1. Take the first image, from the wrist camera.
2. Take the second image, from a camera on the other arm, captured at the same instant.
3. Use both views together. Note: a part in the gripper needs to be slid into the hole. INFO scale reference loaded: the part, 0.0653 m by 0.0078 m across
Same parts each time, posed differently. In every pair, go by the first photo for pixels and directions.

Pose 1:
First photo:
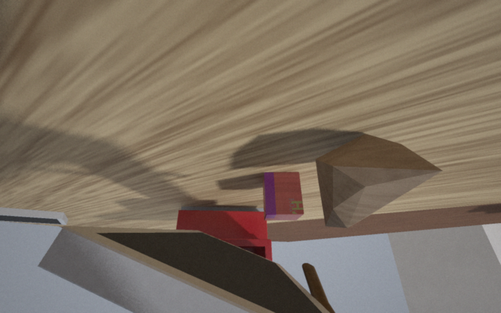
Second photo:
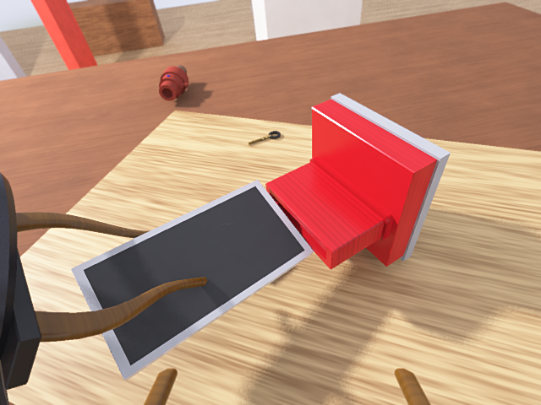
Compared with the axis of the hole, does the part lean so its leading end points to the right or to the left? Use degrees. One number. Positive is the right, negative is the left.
6
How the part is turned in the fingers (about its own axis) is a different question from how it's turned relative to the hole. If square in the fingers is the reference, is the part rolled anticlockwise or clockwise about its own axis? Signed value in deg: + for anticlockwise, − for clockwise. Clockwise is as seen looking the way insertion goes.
-21
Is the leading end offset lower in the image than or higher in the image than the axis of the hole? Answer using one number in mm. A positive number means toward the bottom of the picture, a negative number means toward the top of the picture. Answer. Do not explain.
-0.4
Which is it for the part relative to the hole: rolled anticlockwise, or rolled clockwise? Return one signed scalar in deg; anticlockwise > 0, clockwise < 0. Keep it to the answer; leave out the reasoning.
-21
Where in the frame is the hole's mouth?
[221, 252]
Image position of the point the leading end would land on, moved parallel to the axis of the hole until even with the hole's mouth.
[235, 252]
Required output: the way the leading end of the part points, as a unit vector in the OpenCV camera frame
[-0.01, 0.34, 0.94]

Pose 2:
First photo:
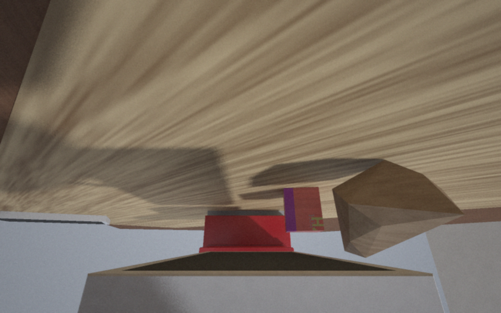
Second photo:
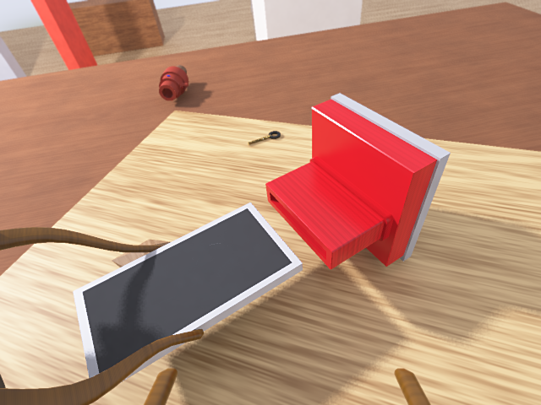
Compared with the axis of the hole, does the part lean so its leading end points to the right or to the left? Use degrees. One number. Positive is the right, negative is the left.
0
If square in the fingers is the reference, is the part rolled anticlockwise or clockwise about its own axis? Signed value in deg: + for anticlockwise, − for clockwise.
0
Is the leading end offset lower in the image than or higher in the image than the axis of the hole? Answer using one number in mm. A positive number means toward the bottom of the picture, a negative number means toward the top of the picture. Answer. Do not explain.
-3.4
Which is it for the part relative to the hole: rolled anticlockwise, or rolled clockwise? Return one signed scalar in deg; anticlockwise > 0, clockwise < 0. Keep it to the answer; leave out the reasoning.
0
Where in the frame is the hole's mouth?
[246, 260]
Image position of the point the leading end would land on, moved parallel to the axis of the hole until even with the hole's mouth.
[250, 255]
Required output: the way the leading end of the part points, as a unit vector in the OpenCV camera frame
[0.00, 0.39, 0.92]

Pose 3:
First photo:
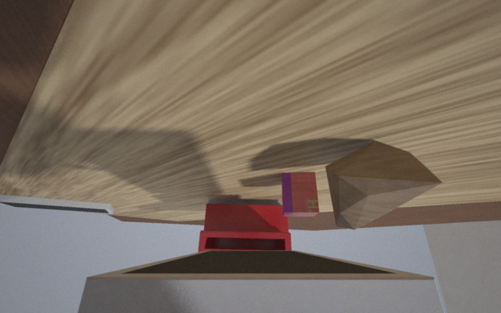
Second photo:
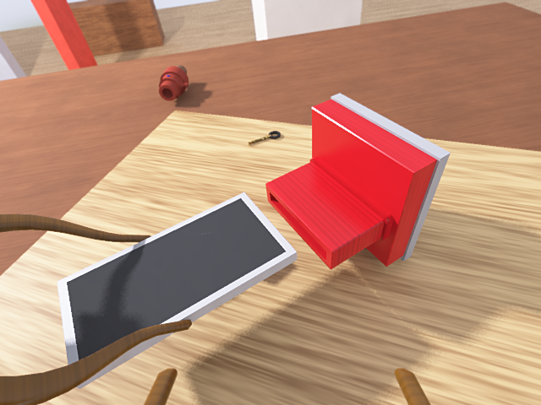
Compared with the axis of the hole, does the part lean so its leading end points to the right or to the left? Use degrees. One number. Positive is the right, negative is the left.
0
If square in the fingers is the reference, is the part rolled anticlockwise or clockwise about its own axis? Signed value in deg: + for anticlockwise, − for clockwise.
0
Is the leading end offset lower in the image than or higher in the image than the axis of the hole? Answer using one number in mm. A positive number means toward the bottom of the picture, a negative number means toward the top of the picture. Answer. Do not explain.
8.2
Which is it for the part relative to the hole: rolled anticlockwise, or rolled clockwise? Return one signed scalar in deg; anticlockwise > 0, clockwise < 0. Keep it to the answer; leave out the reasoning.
1
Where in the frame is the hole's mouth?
[245, 243]
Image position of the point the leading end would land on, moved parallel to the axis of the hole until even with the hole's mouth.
[250, 254]
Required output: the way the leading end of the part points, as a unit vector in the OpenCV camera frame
[0.00, 0.38, 0.92]

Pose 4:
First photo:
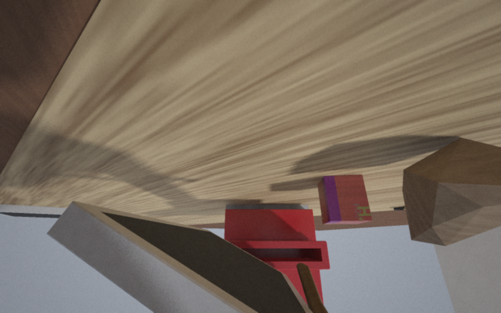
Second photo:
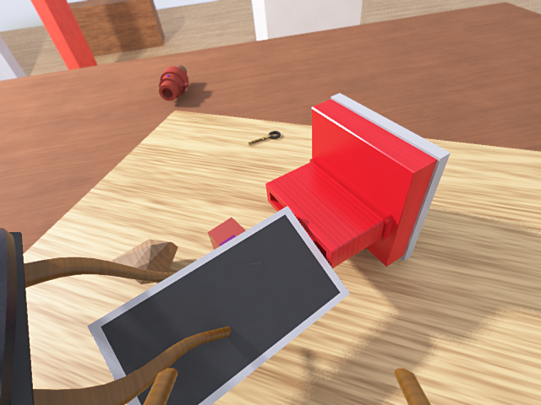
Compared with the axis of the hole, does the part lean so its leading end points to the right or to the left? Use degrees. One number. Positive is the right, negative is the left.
4
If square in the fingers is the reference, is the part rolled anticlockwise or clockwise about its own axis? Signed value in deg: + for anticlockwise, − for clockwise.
-27
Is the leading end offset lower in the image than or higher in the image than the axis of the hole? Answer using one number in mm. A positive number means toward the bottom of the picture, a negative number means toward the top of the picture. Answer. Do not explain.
0.7
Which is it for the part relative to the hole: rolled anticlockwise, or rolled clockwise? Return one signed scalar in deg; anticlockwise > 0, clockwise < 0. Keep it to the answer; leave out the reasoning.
-27
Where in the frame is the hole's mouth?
[277, 254]
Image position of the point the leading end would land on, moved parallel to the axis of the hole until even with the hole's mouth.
[242, 255]
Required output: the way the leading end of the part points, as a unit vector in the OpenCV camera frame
[0.06, 0.38, 0.92]

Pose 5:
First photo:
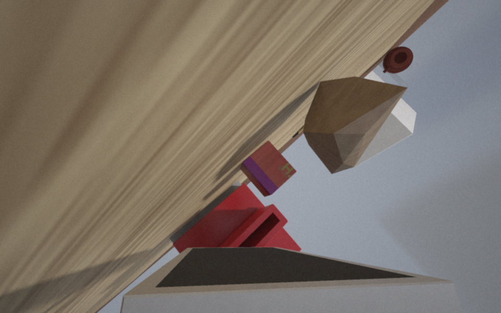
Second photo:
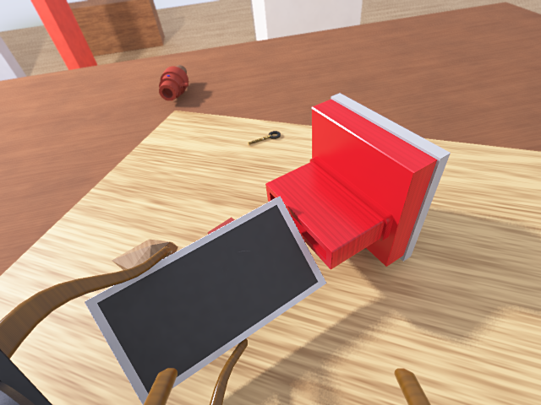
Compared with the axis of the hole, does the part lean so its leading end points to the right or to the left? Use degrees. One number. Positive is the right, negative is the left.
2
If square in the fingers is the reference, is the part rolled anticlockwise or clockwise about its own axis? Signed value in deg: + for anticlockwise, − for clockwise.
0
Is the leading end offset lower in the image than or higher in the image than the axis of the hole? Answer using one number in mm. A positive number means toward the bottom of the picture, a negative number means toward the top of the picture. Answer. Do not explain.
4.2
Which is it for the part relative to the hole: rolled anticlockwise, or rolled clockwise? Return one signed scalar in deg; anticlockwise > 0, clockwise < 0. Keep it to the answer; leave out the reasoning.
-42
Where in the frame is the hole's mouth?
[247, 246]
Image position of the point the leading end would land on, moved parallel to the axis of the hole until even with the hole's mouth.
[232, 252]
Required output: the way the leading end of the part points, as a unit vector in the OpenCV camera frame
[-0.18, 0.35, 0.92]

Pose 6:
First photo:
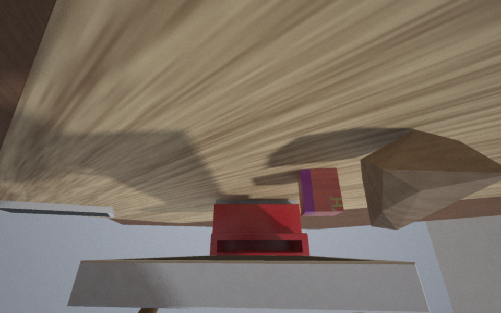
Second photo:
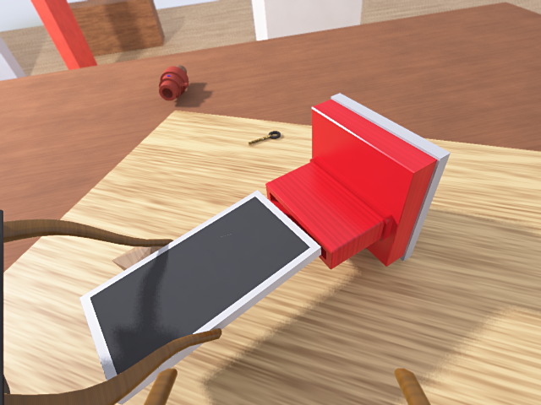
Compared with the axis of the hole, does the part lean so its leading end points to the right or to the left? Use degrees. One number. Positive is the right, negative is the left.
5
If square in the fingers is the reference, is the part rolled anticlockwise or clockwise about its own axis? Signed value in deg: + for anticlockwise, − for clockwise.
0
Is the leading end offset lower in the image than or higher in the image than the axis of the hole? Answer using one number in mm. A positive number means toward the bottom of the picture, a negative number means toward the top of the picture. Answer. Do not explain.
9.6
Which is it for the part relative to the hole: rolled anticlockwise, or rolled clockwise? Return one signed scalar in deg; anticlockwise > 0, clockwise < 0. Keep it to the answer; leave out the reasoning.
0
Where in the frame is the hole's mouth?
[259, 246]
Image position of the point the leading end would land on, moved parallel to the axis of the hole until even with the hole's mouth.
[258, 260]
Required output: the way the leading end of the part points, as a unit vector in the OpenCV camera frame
[0.08, 0.42, 0.90]
